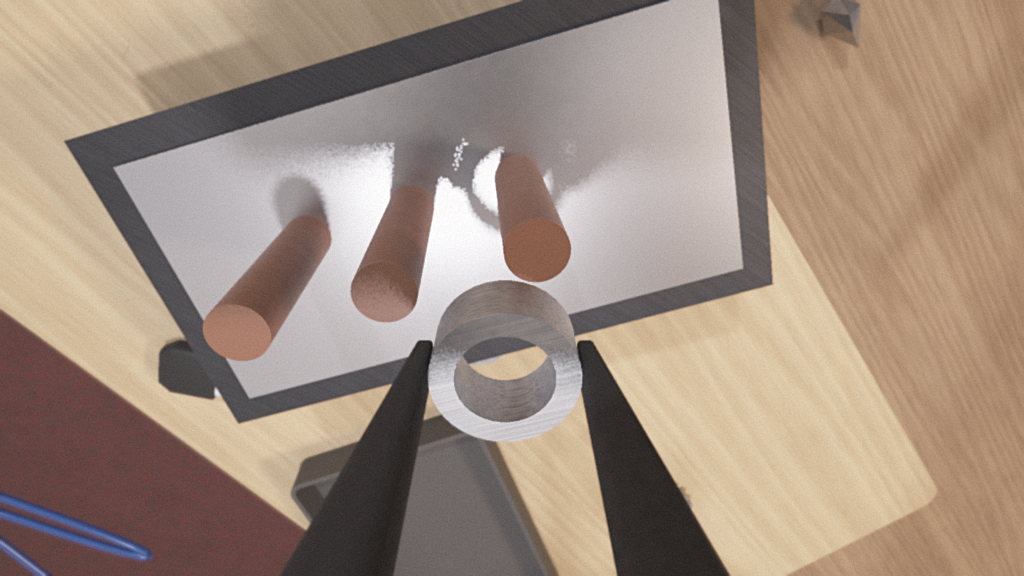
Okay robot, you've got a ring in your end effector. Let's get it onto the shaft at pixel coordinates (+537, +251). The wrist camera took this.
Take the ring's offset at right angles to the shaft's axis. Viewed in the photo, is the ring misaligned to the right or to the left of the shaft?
Left

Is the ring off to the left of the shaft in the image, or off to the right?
It's off to the left.

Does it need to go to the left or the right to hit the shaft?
right

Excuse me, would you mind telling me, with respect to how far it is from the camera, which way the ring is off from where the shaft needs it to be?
Too far from the camera

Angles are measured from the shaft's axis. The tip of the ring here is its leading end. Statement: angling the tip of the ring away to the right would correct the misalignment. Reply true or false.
false
